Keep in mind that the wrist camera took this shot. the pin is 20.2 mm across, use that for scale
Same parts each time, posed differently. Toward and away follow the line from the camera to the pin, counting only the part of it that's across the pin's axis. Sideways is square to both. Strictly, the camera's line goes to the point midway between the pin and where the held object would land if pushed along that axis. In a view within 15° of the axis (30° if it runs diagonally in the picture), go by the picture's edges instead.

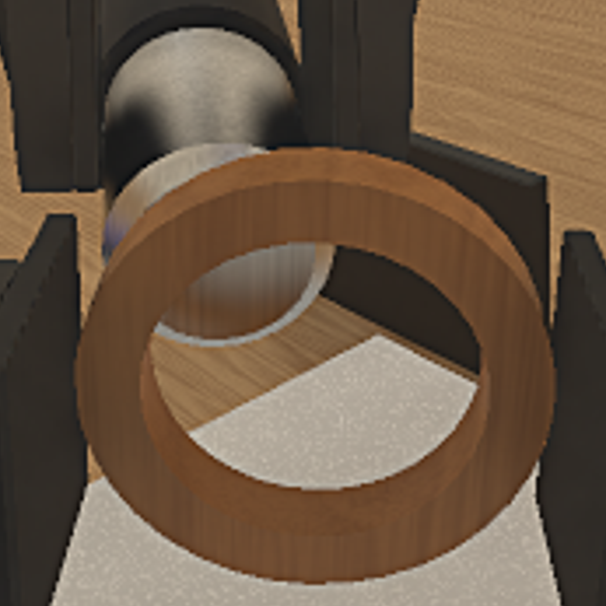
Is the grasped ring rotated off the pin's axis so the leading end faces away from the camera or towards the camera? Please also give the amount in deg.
away, 3 degrees
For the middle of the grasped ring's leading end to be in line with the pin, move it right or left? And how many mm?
left, 6 mm
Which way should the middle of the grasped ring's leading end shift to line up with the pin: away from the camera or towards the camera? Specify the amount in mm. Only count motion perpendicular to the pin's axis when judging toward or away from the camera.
towards, 2 mm
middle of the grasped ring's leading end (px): (316, 355)
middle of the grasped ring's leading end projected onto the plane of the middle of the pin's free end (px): (295, 268)

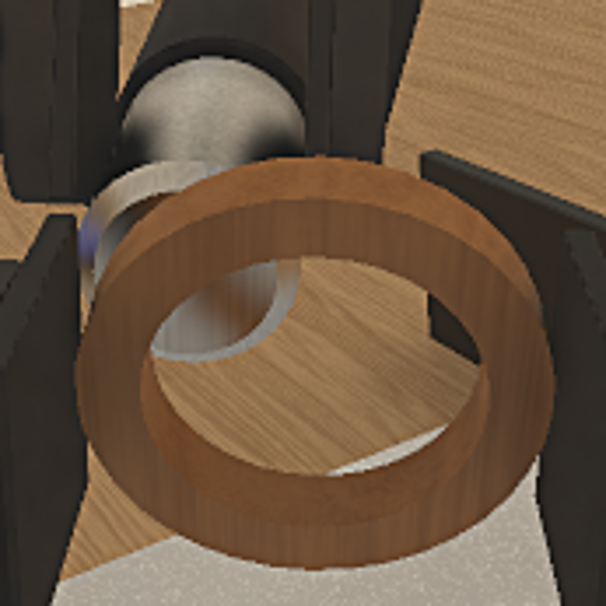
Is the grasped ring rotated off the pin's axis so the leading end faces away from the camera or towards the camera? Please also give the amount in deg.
towards, 7 degrees
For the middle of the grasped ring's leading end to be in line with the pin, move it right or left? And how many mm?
left, 11 mm
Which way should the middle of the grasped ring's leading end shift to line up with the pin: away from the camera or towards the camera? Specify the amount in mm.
away, 2 mm
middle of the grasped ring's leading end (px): (316, 352)
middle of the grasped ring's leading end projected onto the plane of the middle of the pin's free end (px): (319, 267)

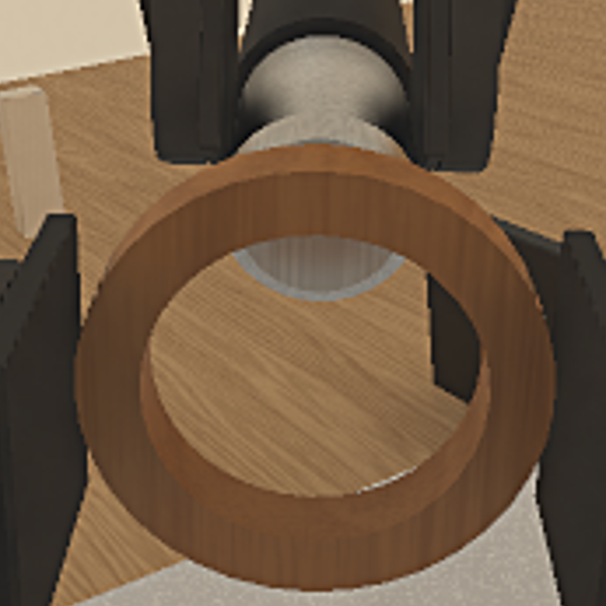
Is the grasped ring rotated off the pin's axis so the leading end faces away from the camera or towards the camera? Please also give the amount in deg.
0 degrees
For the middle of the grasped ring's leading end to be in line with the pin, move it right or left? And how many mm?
0 mm
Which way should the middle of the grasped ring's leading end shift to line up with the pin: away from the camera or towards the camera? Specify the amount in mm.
0 mm
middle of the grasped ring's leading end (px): (315, 356)
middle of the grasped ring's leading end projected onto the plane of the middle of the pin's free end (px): (320, 217)

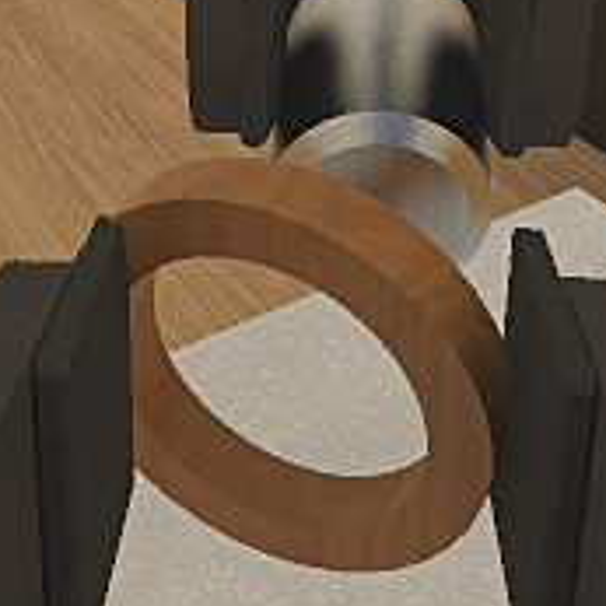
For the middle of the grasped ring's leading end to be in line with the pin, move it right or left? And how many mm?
right, 6 mm
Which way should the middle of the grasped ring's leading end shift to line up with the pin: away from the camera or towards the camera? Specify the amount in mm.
0 mm
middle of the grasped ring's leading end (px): (298, 350)
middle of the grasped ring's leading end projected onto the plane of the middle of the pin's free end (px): (309, 221)

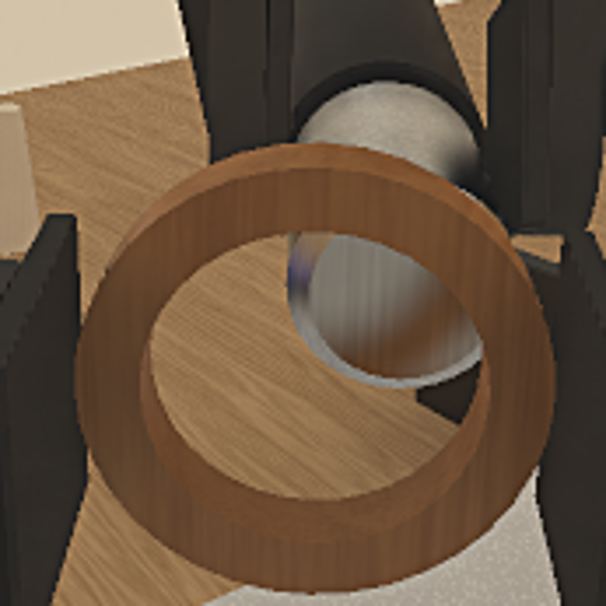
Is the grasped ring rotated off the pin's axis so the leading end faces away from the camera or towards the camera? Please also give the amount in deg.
away, 1 degree
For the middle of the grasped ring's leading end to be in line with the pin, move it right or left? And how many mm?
right, 8 mm
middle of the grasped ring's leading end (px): (316, 357)
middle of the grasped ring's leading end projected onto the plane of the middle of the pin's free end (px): (315, 296)

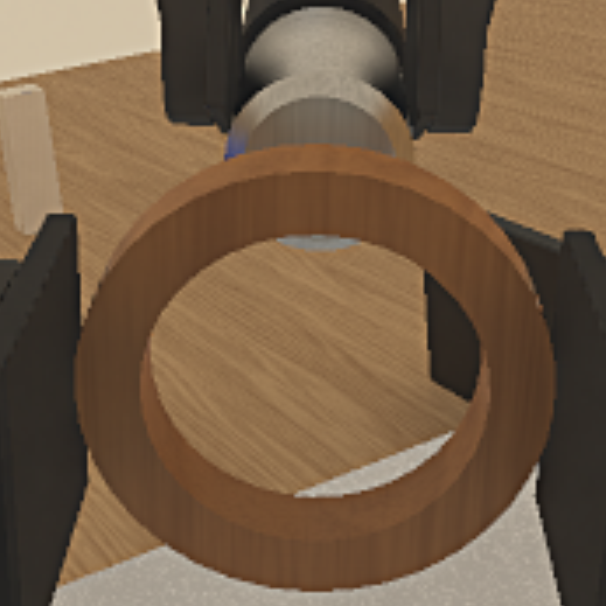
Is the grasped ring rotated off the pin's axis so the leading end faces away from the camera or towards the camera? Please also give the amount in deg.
0 degrees
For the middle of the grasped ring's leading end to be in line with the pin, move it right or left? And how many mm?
0 mm
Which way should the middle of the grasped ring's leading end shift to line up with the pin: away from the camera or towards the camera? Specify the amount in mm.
towards, 1 mm
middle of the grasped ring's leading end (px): (315, 356)
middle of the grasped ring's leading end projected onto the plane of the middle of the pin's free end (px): (320, 178)

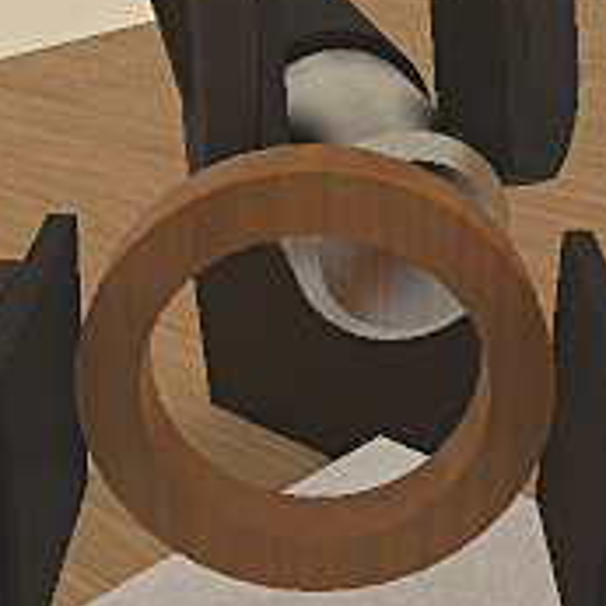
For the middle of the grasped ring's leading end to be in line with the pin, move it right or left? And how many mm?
right, 11 mm
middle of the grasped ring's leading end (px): (315, 356)
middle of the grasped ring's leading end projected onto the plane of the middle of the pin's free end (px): (285, 282)

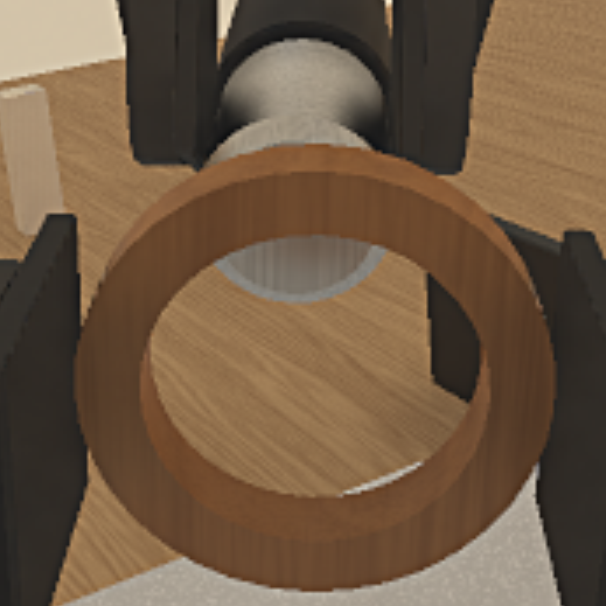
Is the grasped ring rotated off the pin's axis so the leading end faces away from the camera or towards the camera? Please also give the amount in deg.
0 degrees
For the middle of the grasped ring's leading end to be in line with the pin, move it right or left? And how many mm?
left, 2 mm
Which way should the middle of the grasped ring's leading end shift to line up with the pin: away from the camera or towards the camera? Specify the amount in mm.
away, 1 mm
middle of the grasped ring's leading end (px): (315, 356)
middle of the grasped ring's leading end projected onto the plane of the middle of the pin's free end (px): (320, 213)
